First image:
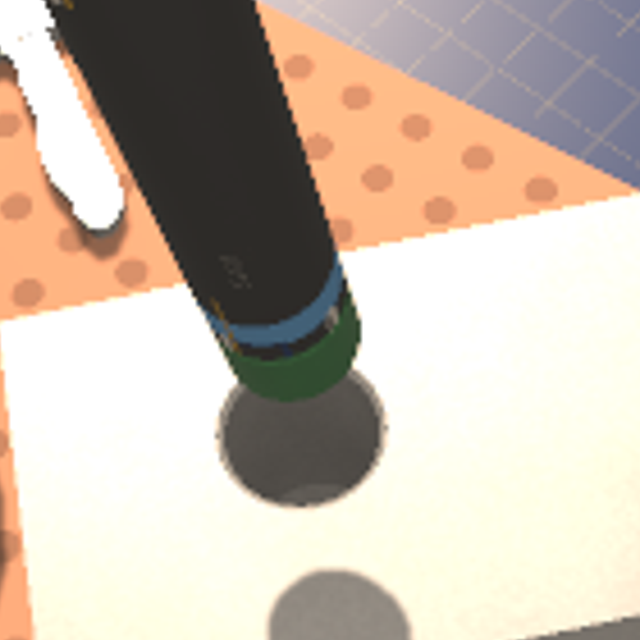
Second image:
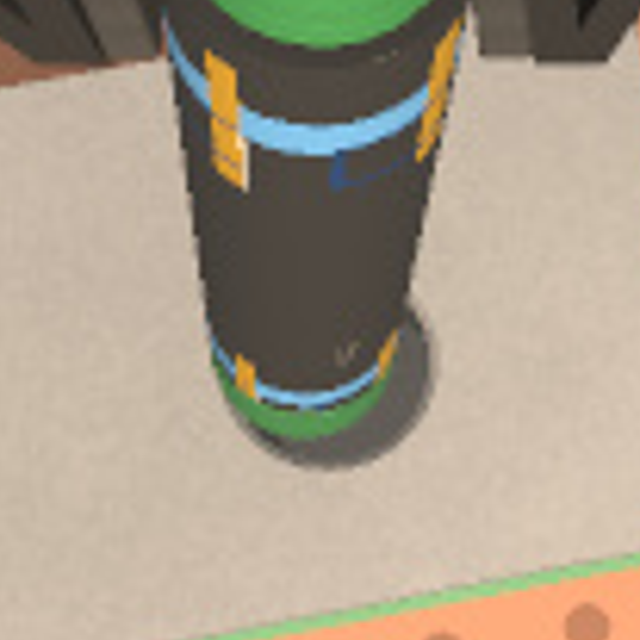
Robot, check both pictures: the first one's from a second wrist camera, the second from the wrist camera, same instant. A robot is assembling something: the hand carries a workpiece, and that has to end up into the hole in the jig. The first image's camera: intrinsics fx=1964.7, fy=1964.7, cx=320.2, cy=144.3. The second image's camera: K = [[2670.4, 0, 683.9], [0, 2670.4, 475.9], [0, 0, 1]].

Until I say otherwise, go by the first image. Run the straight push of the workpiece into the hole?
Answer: Not yet. Tilt the workpiece's back end 5.7° right and 5.2° away from the camera, pivoting on its lower end. Then push it straight in.
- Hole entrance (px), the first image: (301, 430)
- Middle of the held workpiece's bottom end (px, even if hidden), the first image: (293, 339)
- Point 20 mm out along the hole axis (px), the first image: (284, 324)
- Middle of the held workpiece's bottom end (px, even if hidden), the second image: (303, 350)
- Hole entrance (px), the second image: (327, 360)
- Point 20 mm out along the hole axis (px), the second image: (305, 333)
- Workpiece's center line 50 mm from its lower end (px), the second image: (310, 147)
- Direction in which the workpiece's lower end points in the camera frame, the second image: [-0.15, 0.15, 0.98]
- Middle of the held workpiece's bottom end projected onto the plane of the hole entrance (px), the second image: (321, 370)
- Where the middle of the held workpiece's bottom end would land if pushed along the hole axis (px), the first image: (306, 422)
